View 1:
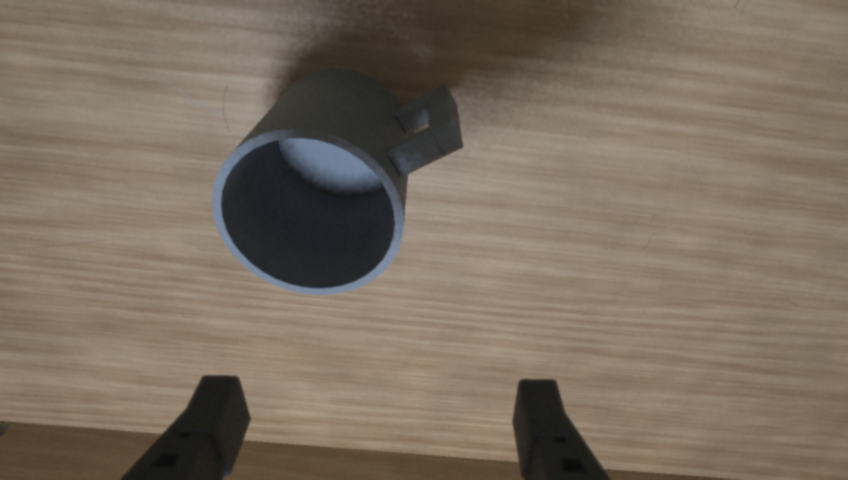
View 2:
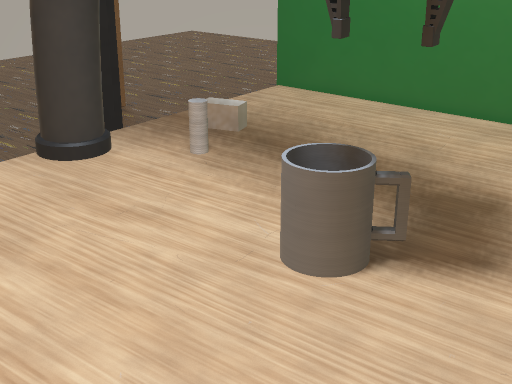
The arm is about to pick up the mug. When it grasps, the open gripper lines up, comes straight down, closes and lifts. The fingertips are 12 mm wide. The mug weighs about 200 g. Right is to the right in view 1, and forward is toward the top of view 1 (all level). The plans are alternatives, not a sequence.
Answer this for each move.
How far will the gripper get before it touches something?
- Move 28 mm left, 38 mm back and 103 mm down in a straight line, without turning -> About 101 mm
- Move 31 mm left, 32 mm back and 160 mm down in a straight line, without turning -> About 112 mm
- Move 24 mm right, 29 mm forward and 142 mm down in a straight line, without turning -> About 96 mm
